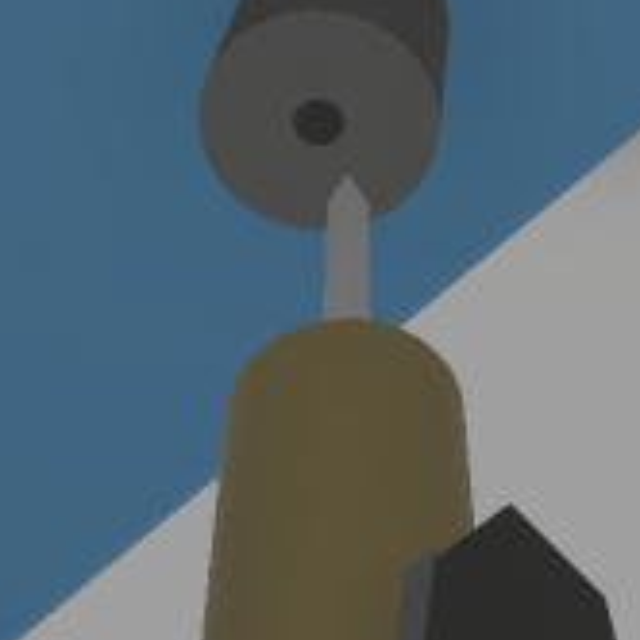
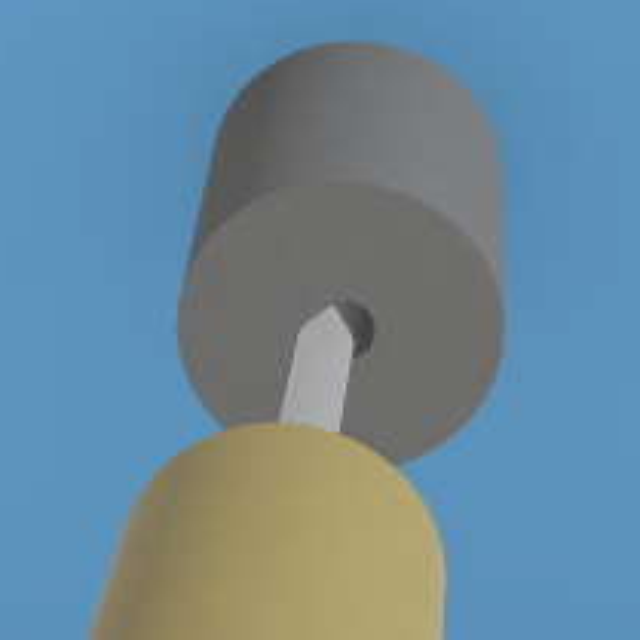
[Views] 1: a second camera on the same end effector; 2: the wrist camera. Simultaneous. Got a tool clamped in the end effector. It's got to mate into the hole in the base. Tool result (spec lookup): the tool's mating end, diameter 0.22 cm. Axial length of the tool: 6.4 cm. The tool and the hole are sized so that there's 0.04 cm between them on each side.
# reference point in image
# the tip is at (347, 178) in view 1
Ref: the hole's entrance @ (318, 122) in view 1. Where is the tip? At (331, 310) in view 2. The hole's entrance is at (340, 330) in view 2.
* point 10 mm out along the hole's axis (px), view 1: (298, 203)
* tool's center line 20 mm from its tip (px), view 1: (345, 398)
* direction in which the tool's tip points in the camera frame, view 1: [-0.08, -0.35, 0.93]
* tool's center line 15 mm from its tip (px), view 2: (298, 481)
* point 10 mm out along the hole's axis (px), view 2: (327, 460)
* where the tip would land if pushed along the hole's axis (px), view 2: (335, 272)
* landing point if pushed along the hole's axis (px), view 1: (352, 153)

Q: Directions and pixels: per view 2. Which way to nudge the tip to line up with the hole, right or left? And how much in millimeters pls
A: 0.4 mm right

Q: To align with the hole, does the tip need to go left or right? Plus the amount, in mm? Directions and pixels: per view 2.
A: 0.4 mm right

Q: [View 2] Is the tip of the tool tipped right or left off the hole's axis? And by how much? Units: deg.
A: 1.9 degrees right

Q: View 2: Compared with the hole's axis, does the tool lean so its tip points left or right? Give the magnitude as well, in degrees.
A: 1.9 degrees right

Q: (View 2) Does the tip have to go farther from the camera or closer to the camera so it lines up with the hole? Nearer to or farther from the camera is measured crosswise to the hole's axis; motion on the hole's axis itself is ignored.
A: farther

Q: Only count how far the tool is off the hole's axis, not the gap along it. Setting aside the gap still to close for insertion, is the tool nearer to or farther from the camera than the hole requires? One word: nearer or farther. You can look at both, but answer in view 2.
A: nearer

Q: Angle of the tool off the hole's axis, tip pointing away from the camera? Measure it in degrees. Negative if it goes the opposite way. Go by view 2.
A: +5.6

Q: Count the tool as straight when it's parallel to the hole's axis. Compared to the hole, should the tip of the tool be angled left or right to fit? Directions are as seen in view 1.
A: Right.

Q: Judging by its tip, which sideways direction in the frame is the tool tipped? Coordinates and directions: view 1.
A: Left

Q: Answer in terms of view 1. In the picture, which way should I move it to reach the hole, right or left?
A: left

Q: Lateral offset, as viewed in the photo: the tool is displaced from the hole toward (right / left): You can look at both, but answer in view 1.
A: Right
